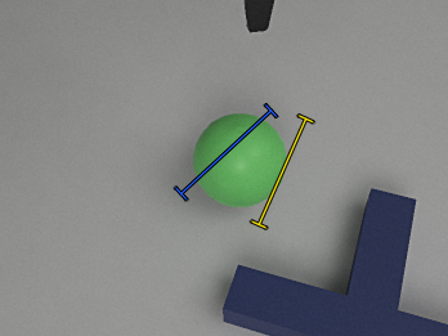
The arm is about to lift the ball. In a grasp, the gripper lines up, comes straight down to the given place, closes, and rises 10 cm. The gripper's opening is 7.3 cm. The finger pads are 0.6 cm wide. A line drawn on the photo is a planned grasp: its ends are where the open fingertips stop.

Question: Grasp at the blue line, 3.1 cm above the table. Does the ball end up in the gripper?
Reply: Yes
